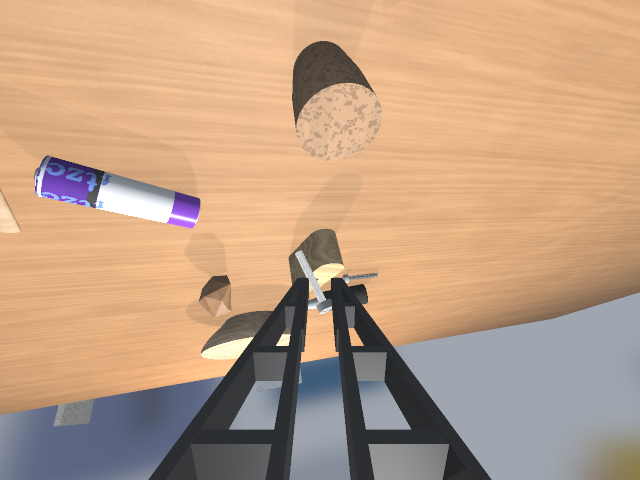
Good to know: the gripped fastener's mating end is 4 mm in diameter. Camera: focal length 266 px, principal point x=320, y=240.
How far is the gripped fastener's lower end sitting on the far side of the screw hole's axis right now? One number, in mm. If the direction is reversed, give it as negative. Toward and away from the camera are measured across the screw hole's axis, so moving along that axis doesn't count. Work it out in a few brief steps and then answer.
Tip at x=298, y=252, screw hole at x=314, y=279
Gap along the axis ≈ 0.6 mm
Pushed straight in, it lands at x=298, y=251
Its miss has a component of 30.8 px towards the camera
Scale that way ≈ 0.73 px/mm
Offset = 30.8 / 0.73 = 42.2 mm
Final answer: -42.2
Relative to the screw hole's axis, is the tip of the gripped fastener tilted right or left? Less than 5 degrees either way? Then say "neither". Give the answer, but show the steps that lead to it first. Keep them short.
Tip at x=298, y=252
30 mm back along its center line: x=325, y=306
If it were straight, that would be at x=307, y=310
The difference has a component of 17.8 px right
At about 2.22 px/mm, that's 17.8 / 2.22 = 8.0 mm
Its rear end leans asin(8.0 / 30) = 15° that way, so its tip points left
Final answer: Left
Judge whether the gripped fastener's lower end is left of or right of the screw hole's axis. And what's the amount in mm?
Left, 6.4 mm
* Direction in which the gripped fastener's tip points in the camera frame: [-0.44, -0.81, 0.40]
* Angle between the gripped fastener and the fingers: 52 degrees
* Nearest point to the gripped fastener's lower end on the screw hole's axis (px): x=315, y=280
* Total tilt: 16 degrees
